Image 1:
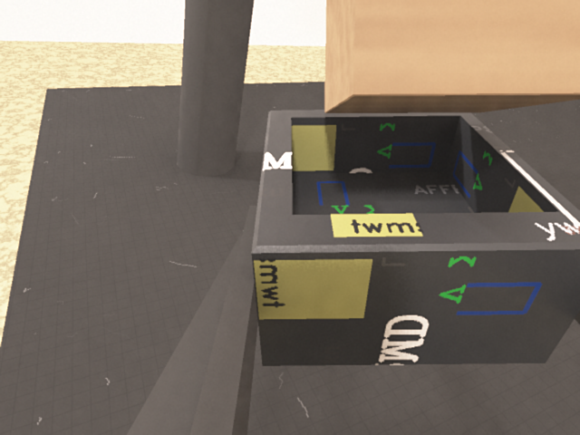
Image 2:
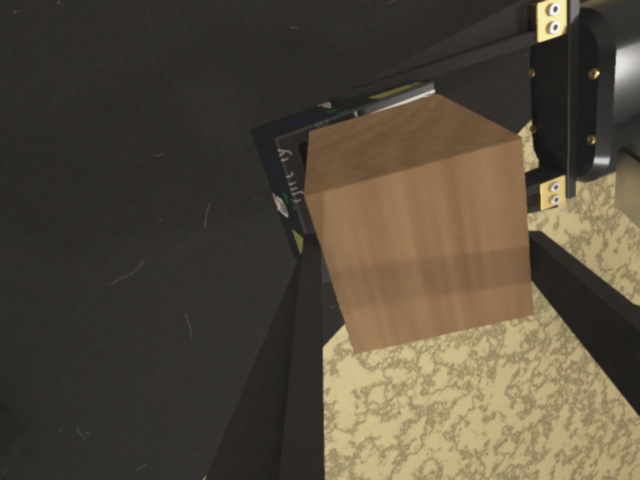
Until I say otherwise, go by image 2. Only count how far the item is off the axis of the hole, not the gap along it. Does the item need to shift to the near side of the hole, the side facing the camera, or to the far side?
far

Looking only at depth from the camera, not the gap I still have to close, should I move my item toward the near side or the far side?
Toward the far side.

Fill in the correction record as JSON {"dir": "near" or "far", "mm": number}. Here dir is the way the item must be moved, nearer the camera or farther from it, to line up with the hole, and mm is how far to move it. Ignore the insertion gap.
{"dir": "far", "mm": 5.1}

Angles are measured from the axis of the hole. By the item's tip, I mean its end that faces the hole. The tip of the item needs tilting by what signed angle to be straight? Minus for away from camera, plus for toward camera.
+19°

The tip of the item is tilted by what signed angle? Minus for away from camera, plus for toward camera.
-19°

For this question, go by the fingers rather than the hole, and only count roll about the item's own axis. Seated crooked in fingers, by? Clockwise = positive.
-15°

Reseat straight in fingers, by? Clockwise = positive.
+15°

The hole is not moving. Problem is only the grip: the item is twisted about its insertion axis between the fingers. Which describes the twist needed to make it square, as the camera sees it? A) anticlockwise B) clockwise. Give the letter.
B

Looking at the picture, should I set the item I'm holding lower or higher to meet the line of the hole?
lower

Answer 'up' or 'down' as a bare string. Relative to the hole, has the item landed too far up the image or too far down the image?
up

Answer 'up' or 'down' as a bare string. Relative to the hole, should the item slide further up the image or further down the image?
down

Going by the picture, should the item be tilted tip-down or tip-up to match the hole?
tip-down

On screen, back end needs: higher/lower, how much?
Higher, 14°

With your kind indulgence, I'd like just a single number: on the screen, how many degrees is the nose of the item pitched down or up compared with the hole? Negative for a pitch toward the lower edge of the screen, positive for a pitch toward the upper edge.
+14°
